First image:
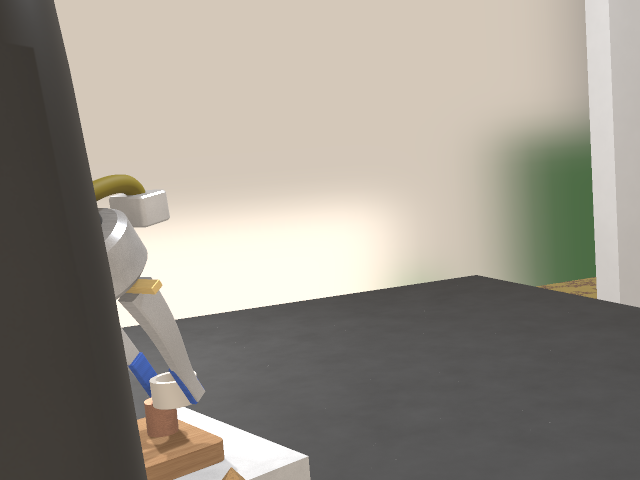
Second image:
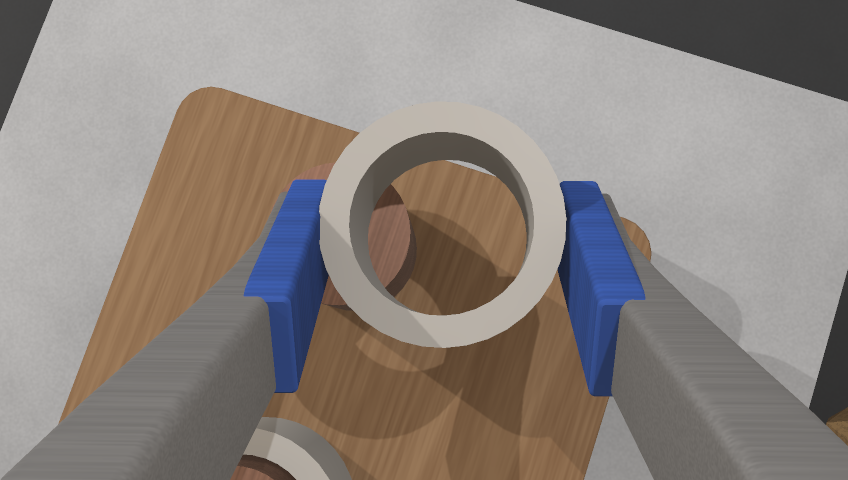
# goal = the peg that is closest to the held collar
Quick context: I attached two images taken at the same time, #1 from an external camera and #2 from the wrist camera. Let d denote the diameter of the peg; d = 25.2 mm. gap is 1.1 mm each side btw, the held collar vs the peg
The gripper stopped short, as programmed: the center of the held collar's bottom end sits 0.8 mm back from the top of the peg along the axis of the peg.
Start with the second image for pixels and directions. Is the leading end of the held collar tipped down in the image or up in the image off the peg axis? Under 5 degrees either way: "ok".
ok
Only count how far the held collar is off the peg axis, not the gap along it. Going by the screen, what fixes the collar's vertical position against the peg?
Bring it higher
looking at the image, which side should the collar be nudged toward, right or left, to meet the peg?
left
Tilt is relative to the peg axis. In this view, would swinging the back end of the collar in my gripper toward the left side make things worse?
Yes
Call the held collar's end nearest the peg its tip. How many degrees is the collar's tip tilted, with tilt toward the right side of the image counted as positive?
2°
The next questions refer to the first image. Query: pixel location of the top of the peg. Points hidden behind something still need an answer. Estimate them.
x=159, y=400
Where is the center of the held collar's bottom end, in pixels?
x=176, y=401
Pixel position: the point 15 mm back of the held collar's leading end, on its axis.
x=173, y=383
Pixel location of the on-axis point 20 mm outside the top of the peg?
x=157, y=376
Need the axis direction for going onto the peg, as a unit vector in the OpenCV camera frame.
[0.08, 0.99, 0.10]
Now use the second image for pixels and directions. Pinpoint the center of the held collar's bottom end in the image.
x=446, y=238
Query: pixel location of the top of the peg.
x=338, y=232
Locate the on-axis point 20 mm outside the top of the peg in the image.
x=320, y=215
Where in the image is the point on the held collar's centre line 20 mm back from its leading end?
x=441, y=223
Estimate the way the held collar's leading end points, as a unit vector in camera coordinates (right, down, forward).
[0.07, 0.11, 0.99]
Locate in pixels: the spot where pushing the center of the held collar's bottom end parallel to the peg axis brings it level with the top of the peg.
x=446, y=238
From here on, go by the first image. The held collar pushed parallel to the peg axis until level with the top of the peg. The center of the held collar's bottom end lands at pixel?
x=176, y=402
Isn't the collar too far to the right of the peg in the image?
Yes
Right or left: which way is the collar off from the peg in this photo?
It's off to the right.
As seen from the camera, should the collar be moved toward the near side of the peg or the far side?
far
